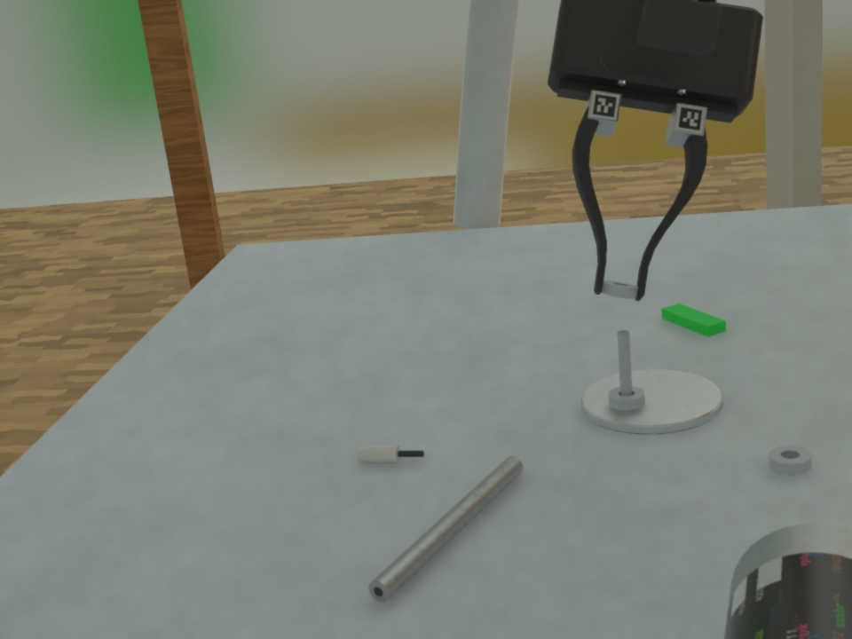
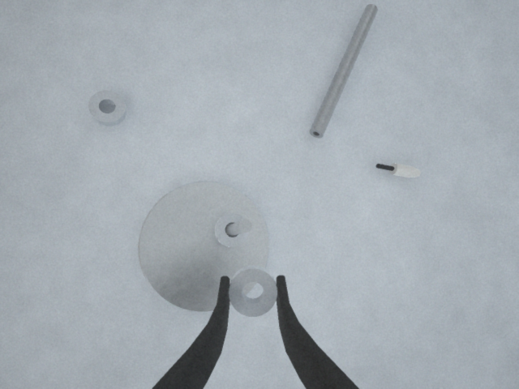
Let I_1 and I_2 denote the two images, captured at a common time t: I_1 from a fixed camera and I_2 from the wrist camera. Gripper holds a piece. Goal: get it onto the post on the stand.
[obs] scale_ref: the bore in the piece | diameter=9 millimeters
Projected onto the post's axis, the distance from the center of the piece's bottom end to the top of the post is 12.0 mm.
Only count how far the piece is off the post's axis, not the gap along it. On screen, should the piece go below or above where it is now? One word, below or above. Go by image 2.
above
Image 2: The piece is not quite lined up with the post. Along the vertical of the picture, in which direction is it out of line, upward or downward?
Downward
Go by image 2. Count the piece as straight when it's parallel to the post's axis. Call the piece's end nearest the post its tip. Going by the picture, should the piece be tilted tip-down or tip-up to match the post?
tip-down
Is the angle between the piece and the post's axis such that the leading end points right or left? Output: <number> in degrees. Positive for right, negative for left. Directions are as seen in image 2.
13
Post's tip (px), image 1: (623, 332)
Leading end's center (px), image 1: (618, 295)
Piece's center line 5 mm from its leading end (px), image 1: (620, 286)
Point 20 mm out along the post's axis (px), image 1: (621, 297)
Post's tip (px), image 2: (245, 225)
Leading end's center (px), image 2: (253, 288)
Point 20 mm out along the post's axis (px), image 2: (256, 222)
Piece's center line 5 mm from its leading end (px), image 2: (253, 291)
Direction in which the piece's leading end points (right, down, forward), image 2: [-0.02, -0.01, 1.00]
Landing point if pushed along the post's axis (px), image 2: (246, 284)
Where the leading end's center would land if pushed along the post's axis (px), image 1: (619, 315)
